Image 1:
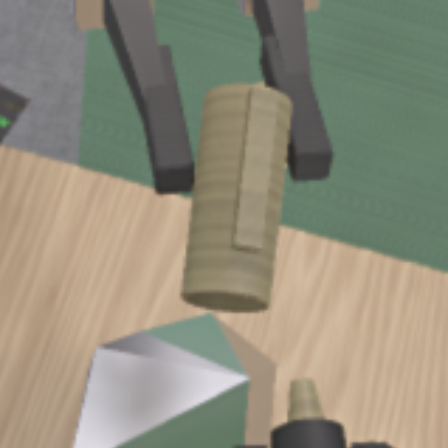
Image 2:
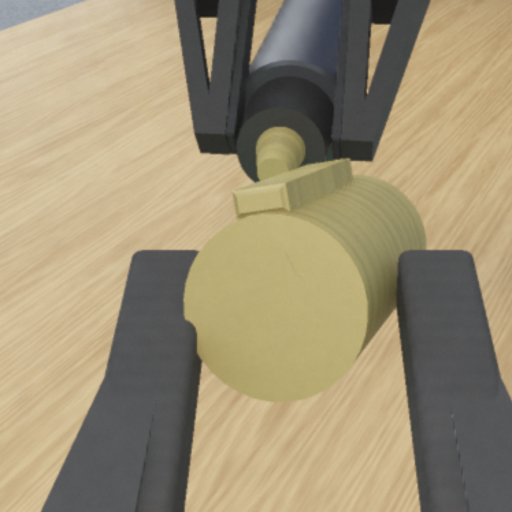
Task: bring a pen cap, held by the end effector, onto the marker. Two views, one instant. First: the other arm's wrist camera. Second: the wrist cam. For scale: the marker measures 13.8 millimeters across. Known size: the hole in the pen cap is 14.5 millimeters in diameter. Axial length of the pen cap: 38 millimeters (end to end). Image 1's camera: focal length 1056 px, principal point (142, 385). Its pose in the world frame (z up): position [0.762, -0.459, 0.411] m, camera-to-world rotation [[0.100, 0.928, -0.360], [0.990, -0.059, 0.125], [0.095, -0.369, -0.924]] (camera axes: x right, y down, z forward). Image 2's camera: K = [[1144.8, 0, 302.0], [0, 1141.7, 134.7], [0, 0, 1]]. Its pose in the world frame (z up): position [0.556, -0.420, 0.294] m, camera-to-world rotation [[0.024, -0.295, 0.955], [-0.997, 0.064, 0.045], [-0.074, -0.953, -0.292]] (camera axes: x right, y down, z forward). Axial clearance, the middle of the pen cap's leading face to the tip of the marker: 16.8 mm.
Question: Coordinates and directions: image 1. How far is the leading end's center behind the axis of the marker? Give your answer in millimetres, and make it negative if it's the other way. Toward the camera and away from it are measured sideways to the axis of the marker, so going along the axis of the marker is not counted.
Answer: 0.2
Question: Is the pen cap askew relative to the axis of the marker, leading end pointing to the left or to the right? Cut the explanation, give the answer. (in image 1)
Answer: Left
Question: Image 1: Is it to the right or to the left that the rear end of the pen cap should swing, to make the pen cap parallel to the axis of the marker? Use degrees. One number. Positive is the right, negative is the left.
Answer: -11
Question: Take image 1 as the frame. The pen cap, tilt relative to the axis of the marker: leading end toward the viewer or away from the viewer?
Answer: Away
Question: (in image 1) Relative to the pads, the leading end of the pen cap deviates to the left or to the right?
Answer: Left
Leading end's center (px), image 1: (225, 302)
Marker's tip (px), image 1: (302, 382)
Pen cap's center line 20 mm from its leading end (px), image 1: (237, 196)
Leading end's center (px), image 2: (357, 243)
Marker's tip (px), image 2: (273, 172)
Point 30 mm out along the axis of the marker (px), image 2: (239, 271)
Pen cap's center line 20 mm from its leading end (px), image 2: (320, 272)
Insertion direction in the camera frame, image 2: [0.09, -0.32, 0.94]
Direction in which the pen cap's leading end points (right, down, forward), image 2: [0.24, -0.06, 0.97]
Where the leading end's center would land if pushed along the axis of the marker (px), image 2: (364, 190)
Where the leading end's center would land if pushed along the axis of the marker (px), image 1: (231, 389)
